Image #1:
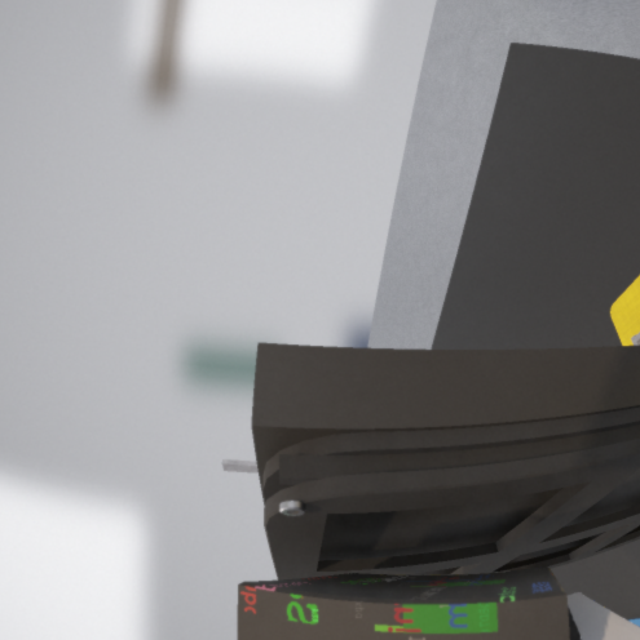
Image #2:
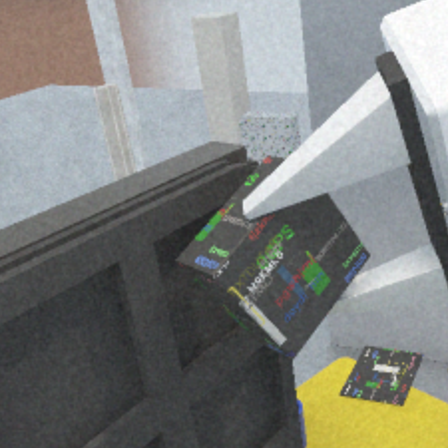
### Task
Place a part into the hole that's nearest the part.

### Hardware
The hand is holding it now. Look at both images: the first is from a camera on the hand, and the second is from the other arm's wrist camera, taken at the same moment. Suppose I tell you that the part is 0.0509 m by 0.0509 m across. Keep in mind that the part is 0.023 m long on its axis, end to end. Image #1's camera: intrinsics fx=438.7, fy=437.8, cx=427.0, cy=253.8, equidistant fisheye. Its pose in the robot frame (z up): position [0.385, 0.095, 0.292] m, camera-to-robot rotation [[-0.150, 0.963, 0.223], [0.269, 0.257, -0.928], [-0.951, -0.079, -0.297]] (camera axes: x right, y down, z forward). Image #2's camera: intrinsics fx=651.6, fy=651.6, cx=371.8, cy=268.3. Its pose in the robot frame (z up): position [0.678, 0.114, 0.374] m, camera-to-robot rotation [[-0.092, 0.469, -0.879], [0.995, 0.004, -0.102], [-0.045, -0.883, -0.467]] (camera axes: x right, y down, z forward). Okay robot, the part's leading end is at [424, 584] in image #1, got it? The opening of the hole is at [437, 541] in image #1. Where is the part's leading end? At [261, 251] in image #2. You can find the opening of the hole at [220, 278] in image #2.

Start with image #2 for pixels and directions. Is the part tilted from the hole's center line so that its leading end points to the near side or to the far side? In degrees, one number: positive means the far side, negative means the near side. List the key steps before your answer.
If it were straight, the part would be seen about 54° from end-on
It's seen about 38° from end-on
Its tail end leans 54 - 38 = 16° to the near side, so its leading end points to the far side
=> 16
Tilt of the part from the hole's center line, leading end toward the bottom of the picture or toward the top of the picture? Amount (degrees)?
Up, 4°
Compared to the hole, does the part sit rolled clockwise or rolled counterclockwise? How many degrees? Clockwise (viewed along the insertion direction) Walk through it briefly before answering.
Across its leading end, its midline runs from [219, 302] to [300, 204]
Matched to the hole, that would run from [205, 276] to [311, 229]
So it's rolled about 28° counterclockwise
=> Counterclockwise, 28°
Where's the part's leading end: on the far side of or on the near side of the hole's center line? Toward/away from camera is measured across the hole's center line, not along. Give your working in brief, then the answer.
Image #2: leading end at [261, 251], hole at [220, 278]
Image #1: leading end at [424, 584], hole at [437, 541]
Let g be the gap along the axis, d the offset away from image #2's camera, and s the offset downward in image #2
s ≈ -13.5 mm
In image #2 it looks 12.1 mm out along the axis: 0.78 g + 0.62 d + 0.02 s = 12.1
In image #1 it looks 8.4 mm out along the axis: 0.97 g - 0.14 d + 0.18 s = 8.4
Solving: g = 11.9 mm, d = 5.0 mm
=> Far side
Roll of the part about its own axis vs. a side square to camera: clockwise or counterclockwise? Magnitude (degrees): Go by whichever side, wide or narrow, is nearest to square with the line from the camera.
Clockwise, 26°
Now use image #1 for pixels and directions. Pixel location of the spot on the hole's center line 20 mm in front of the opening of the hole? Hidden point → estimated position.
[455, 619]
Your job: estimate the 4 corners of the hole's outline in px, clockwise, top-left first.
[327, 513], [591, 481], [498, 552], [316, 571]
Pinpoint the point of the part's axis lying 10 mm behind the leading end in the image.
[425, 629]
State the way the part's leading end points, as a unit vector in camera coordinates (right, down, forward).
[-0.03, -0.79, 0.61]
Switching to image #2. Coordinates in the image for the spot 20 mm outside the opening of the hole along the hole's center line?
[263, 289]
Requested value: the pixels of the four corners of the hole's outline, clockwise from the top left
[153, 242], [255, 187], [271, 306], [182, 376]
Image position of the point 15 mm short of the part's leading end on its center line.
[286, 259]
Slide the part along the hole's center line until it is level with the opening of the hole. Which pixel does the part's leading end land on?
[236, 246]
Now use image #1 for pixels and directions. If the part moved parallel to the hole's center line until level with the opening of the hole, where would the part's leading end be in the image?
[413, 531]
